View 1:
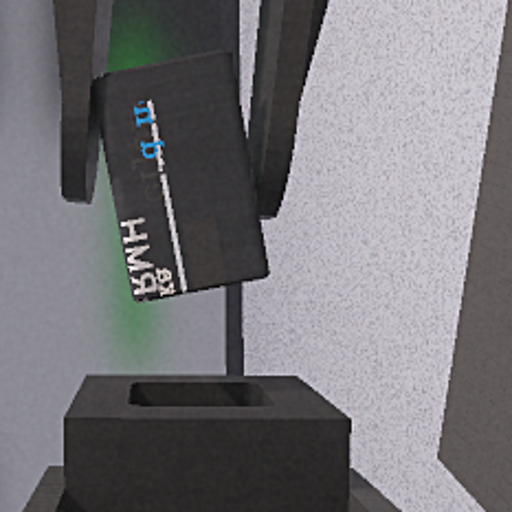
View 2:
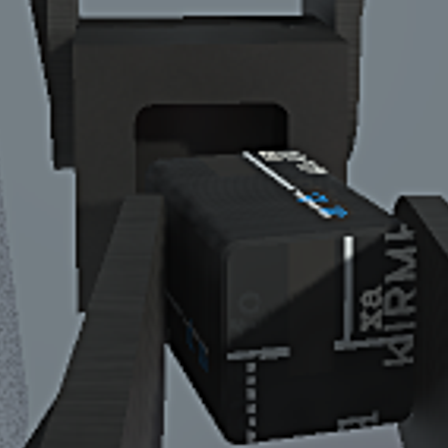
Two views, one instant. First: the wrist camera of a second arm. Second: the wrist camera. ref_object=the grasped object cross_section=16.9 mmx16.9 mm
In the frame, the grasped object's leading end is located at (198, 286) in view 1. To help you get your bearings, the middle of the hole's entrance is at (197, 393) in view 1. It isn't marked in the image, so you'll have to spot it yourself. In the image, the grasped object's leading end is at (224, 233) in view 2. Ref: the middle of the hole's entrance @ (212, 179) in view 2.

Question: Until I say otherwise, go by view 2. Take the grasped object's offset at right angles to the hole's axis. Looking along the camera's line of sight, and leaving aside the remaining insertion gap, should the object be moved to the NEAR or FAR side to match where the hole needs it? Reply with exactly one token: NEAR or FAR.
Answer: NEAR

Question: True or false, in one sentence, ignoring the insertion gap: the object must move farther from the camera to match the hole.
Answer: False, it must not move farther from the camera.

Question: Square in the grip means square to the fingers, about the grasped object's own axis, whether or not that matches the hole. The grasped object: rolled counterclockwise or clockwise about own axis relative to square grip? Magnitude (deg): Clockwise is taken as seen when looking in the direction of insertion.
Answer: 0°

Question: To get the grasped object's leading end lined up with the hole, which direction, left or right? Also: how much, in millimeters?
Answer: Right, 0.5 mm
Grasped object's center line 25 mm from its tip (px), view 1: (162, 92)
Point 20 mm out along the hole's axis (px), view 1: (199, 238)
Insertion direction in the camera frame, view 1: [0.00, 0.99, 0.12]
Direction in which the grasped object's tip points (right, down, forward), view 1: [0.19, 0.97, 0.13]
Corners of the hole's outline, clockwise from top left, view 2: (134, 105), (288, 102), (287, 251), (135, 254)
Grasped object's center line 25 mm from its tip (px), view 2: (313, 326)
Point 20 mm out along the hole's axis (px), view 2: (231, 238)
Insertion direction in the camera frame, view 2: [-0.06, -0.13, 0.99]
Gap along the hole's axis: 13.8 mm
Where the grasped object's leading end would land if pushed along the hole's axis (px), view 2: (211, 193)
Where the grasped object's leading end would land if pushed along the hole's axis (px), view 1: (197, 391)
